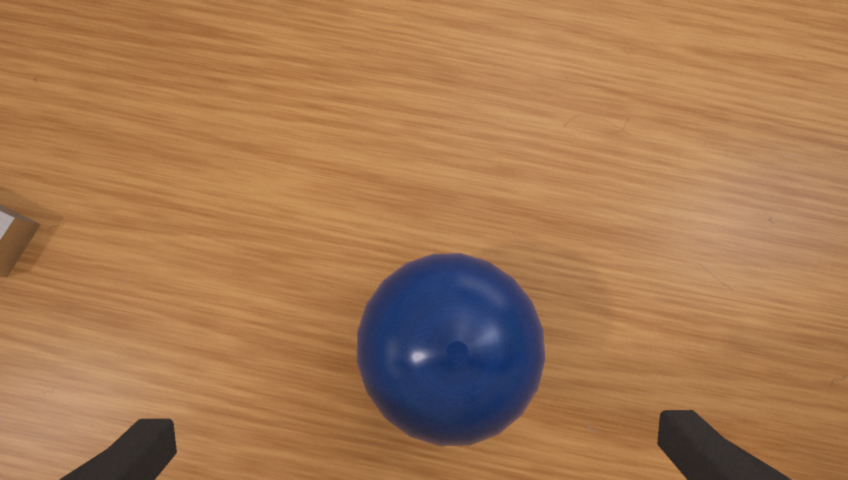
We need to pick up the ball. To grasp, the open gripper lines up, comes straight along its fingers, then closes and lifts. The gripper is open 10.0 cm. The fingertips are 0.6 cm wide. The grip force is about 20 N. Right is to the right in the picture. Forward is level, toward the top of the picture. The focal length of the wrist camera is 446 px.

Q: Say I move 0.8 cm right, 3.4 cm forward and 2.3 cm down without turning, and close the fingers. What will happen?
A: It slips out of the fingers as they lift.

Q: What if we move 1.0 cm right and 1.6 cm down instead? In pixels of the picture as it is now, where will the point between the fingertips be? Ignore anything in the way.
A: [458, 414]

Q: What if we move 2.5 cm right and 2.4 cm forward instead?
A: [533, 315]
